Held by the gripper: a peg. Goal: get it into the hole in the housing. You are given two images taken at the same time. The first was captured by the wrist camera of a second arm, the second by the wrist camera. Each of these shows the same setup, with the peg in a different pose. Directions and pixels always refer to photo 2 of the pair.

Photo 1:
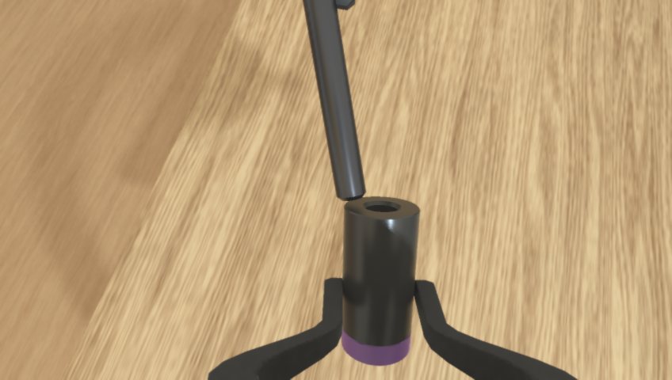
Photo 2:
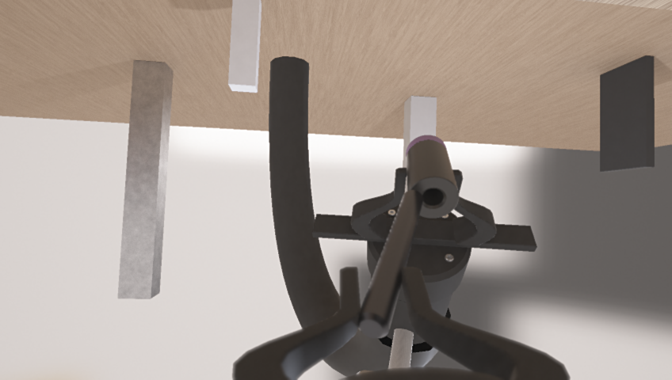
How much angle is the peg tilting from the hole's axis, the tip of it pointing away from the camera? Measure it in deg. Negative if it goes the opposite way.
+7
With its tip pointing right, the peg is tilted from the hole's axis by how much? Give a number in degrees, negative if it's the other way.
+9
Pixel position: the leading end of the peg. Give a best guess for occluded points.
(413, 197)
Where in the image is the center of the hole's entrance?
(433, 198)
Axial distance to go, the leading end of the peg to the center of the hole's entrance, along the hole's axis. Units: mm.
2.0 mm

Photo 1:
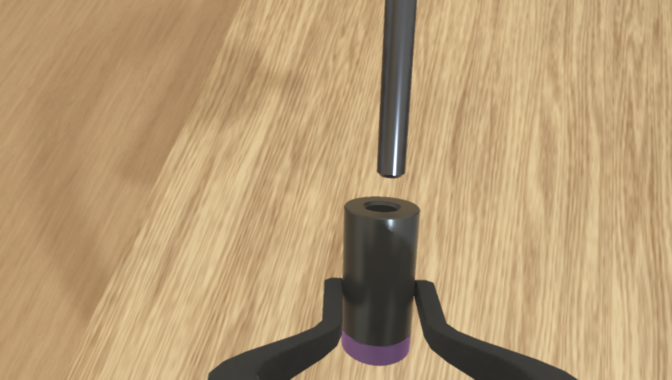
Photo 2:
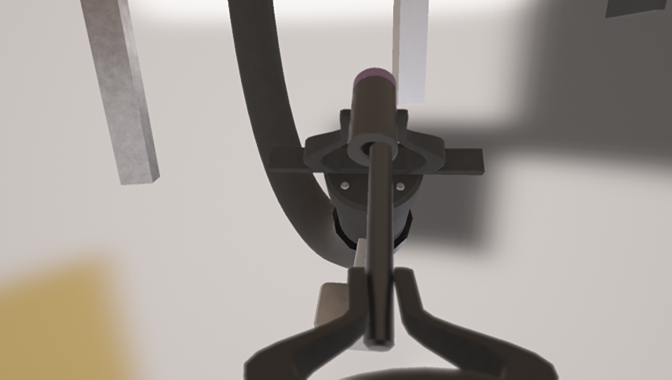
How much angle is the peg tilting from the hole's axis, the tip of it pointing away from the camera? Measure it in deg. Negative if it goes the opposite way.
-1
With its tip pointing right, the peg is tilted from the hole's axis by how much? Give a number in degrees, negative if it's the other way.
0
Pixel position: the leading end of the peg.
(380, 147)
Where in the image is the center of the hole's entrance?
(372, 150)
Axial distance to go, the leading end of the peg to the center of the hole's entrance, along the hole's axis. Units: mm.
7.3 mm

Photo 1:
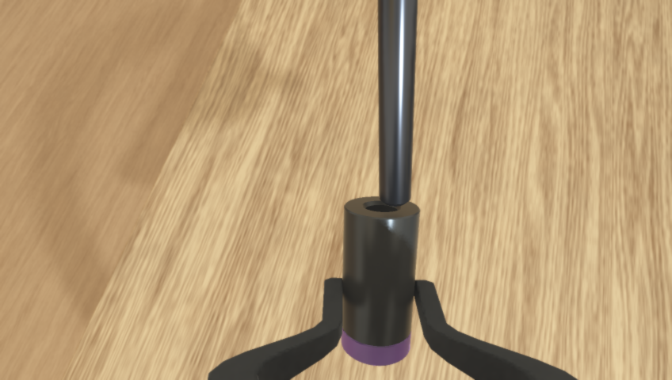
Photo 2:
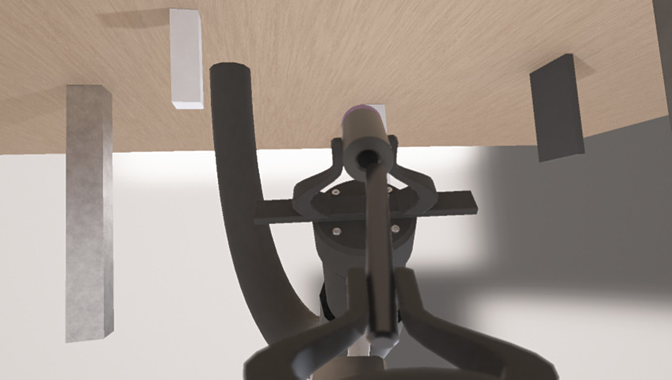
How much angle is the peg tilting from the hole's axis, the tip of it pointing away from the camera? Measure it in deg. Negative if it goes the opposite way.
-10
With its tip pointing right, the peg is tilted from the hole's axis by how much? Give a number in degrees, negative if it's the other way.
+6
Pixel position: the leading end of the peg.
(376, 169)
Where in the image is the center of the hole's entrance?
(368, 160)
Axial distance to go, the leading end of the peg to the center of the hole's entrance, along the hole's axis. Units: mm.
2.6 mm

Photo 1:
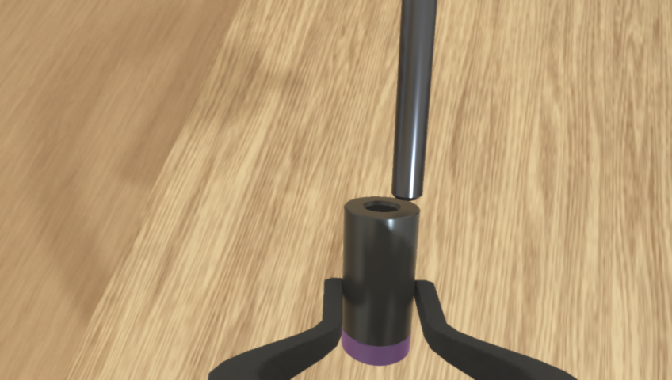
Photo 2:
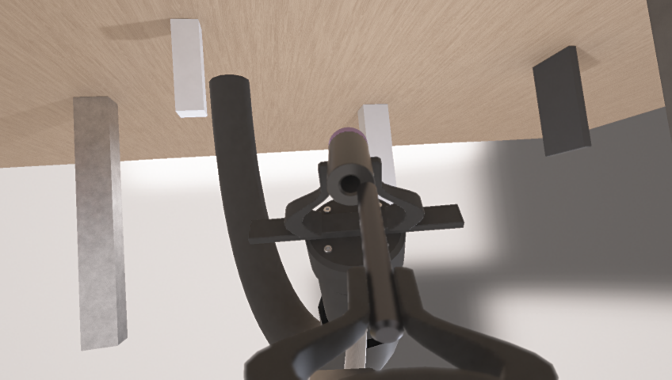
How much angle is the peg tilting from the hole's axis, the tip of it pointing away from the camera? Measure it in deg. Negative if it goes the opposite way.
0
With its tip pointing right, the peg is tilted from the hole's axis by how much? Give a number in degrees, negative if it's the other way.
0
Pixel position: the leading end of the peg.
(366, 189)
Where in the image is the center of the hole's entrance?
(350, 185)
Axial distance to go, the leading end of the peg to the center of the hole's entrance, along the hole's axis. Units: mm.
3.0 mm

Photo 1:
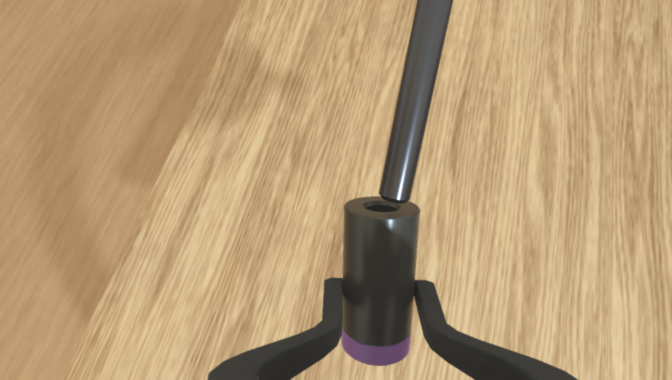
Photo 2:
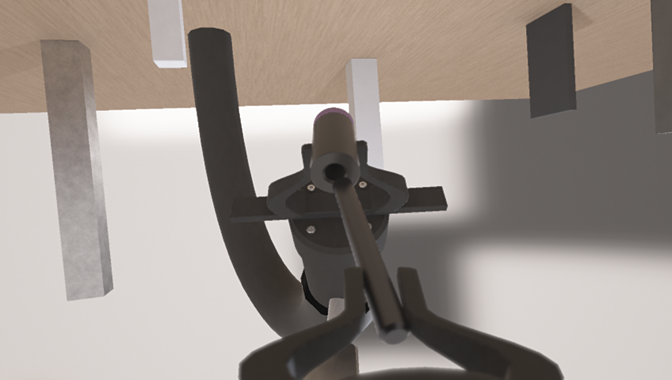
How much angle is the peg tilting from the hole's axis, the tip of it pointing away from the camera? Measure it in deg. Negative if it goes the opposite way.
+3
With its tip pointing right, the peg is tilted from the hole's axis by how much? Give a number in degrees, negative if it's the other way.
-9
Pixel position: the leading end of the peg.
(341, 184)
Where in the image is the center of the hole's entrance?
(335, 173)
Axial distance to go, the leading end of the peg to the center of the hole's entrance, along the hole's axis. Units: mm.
3.0 mm
